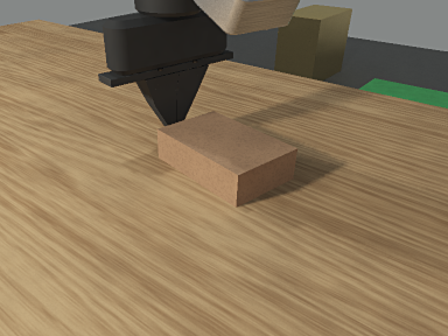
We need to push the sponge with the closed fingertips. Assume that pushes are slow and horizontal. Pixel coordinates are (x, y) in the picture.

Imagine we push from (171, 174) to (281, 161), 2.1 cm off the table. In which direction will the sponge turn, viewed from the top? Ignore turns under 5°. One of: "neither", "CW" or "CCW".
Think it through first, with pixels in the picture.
In the picture, it goes mostly right.
The center of mass is at (223, 153). Projected to the push's height, it's at (223, 143).
The push's line passes below the center of mass.
Pushing right, below the center of mass, turns it counterclockwise.
Answer: CCW
